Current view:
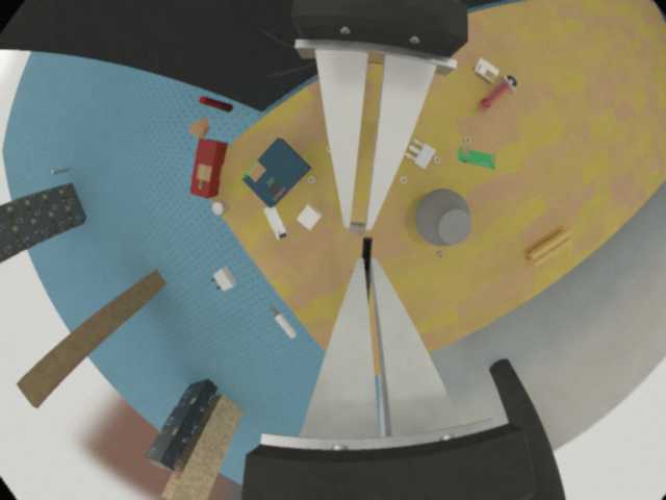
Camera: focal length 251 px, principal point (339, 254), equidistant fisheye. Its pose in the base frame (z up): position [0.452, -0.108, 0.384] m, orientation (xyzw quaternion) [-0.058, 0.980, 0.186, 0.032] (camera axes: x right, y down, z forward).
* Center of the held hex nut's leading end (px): (356, 232)
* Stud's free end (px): (367, 238)
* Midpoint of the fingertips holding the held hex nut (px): (357, 227)
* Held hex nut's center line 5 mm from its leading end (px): (357, 224)
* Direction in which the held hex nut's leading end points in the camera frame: [-0.10, 0.92, 0.38]
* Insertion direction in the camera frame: [-0.03, 0.94, 0.35]
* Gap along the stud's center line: 3.5 mm
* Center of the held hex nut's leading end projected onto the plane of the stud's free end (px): (356, 237)
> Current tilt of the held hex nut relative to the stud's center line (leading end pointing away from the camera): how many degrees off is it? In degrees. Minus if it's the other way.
2
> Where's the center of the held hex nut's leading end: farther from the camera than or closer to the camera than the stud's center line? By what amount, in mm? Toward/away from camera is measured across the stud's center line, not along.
Unclear from this view: probably between 9.0 mm closer and 1.0 mm farther. A closer look or another angle would help.
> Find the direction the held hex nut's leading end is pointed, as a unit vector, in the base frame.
[-0.01, 1.00, -0.02]
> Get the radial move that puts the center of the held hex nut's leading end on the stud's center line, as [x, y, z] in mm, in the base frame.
[-6.7, -0.5, -1.3]
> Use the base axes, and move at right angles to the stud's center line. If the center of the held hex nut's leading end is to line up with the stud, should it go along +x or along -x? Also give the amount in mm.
-x, 6.7 mm
